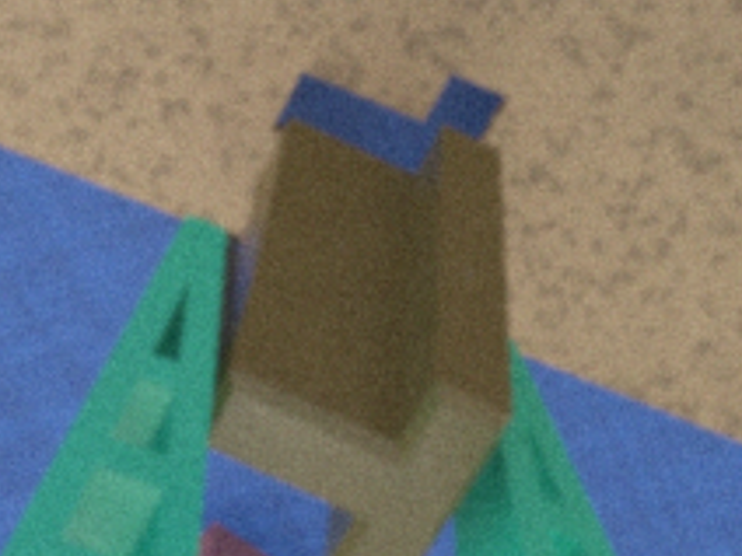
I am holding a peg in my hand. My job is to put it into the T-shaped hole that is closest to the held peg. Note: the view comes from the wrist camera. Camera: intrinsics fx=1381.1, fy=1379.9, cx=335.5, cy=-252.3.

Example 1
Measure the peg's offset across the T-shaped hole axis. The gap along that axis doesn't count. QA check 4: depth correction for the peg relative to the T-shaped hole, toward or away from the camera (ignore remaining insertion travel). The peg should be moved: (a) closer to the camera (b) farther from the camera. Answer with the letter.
a

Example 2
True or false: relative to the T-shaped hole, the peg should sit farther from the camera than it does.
False

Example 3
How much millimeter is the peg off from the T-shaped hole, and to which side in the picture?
1.3 mm to the left

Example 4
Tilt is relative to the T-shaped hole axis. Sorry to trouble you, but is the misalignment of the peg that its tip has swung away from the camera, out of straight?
Yes

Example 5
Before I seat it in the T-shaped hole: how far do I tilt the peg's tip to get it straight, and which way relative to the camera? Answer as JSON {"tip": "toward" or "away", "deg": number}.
{"tip": "toward", "deg": 3}

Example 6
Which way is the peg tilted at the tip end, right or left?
Right

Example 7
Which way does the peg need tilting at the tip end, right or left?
Left
